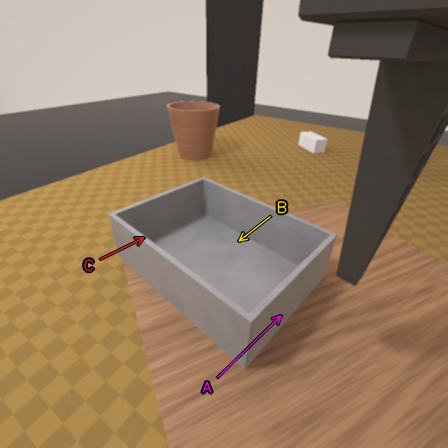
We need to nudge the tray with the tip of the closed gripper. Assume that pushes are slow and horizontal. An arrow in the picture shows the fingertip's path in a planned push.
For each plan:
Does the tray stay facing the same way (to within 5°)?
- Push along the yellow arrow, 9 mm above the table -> Yes.
